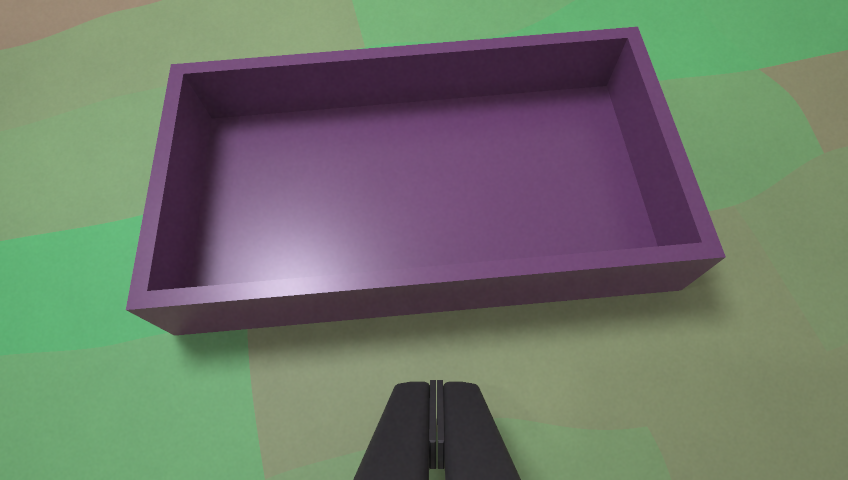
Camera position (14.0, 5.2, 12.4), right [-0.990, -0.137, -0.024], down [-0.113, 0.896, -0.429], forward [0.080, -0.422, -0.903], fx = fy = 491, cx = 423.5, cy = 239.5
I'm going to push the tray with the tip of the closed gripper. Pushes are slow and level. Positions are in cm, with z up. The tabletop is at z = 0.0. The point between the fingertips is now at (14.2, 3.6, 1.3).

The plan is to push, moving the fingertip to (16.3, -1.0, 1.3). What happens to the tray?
It slides, and turns clockwise by about 15° (seen from above).

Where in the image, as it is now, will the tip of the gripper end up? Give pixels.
(377, 199)

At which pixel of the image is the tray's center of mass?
(417, 181)
